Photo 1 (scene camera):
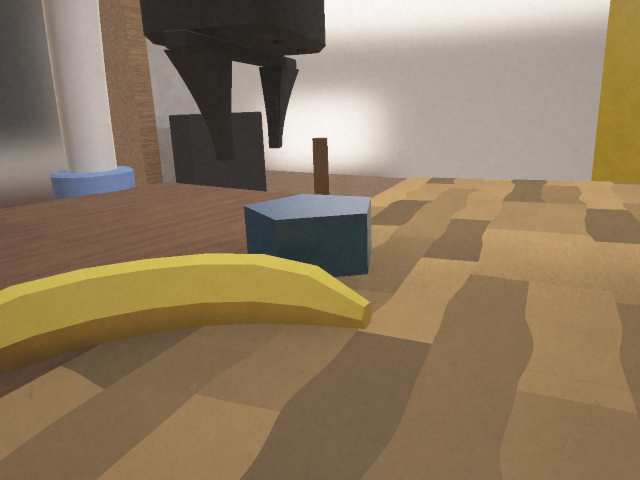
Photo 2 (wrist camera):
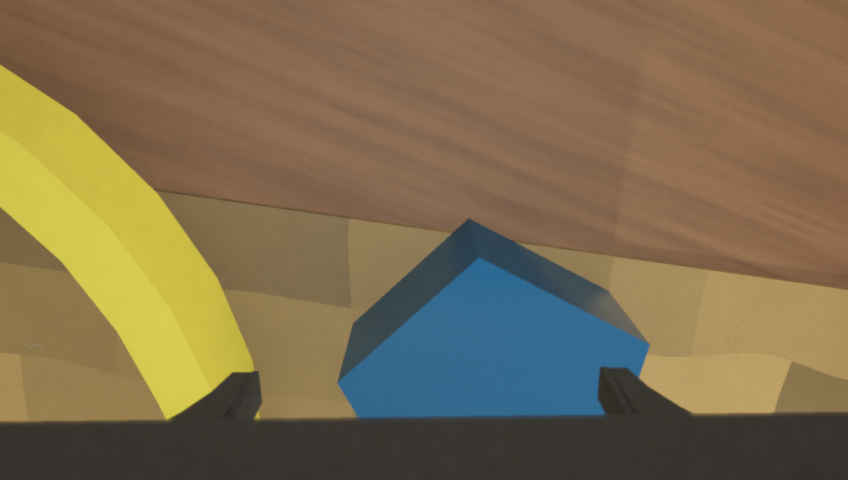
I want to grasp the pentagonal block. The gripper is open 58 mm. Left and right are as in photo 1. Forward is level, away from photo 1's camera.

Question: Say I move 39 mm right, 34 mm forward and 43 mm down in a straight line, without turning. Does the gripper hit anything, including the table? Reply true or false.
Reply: true
